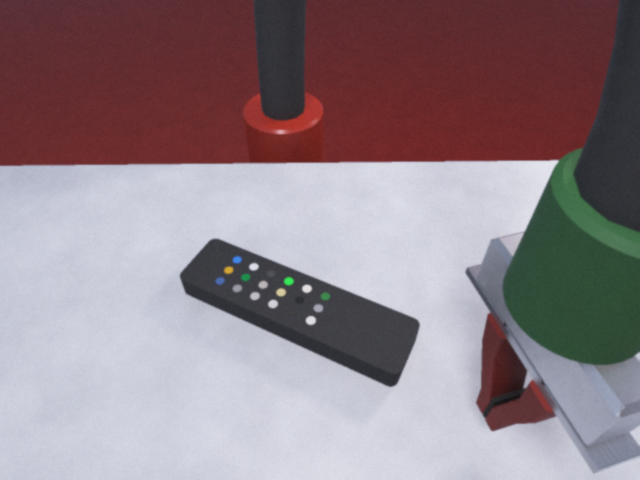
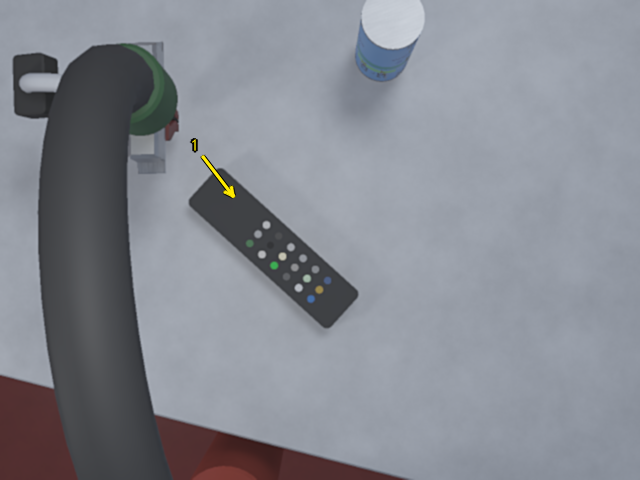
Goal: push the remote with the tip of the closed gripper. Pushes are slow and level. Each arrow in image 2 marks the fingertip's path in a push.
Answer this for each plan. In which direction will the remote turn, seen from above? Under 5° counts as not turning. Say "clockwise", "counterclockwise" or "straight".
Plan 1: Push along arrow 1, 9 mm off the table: straight
